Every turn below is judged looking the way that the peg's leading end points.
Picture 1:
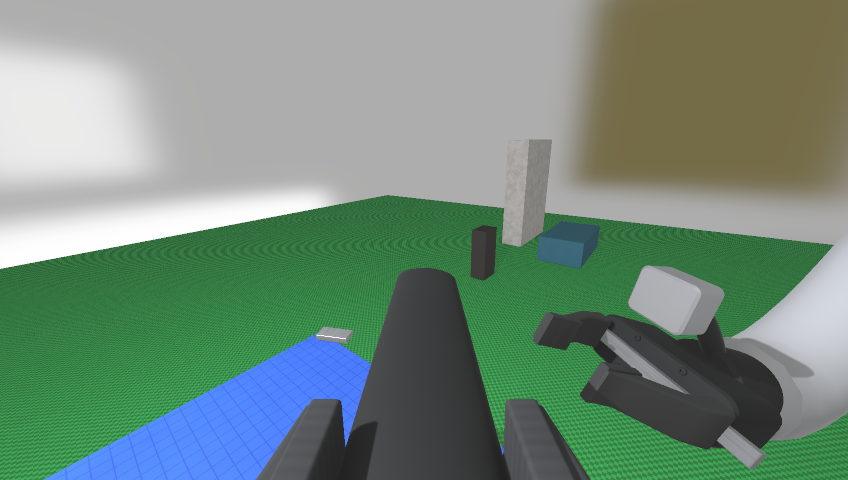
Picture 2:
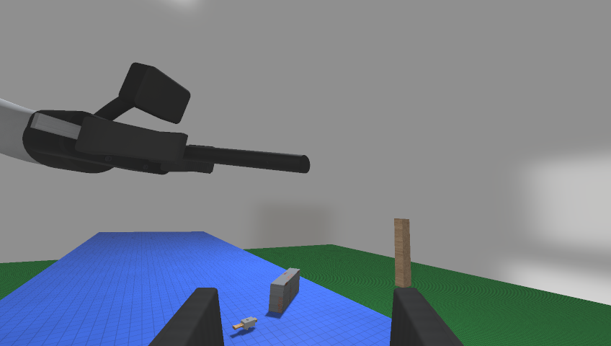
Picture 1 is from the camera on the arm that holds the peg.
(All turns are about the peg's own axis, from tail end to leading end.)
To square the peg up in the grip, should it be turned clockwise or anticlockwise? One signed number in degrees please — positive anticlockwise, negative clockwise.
4
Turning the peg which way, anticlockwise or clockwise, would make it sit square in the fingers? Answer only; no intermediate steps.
Anticlockwise
